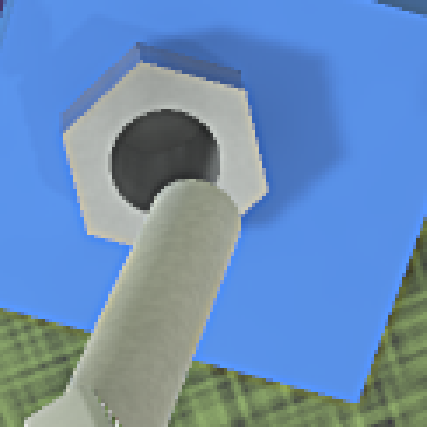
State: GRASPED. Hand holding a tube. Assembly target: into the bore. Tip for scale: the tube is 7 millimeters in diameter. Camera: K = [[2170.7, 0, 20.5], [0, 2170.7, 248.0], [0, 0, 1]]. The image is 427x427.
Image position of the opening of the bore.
(165, 162)
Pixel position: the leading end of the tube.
(195, 220)
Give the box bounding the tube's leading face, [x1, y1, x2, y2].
[150, 179, 241, 261]
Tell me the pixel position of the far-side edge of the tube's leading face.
(203, 261)
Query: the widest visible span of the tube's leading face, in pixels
92 px
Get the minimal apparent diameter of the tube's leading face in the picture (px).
80 px
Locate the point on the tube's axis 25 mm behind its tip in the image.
(122, 394)
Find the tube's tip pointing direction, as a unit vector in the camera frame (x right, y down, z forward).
[0.26, -0.47, 0.84]
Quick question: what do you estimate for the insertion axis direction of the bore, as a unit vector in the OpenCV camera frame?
[0.02, -0.33, 0.94]
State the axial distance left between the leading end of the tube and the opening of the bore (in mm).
16 mm
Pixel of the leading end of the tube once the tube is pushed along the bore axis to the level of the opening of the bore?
(184, 158)
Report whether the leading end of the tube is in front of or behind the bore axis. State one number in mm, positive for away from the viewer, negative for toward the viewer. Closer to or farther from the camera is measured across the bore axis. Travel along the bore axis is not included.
0
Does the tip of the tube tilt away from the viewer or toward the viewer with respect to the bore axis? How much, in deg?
toward, 7°
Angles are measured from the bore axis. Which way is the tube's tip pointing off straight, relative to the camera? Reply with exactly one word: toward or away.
toward
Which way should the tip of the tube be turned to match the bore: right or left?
Left
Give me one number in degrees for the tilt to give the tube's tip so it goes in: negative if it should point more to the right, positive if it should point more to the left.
+16°
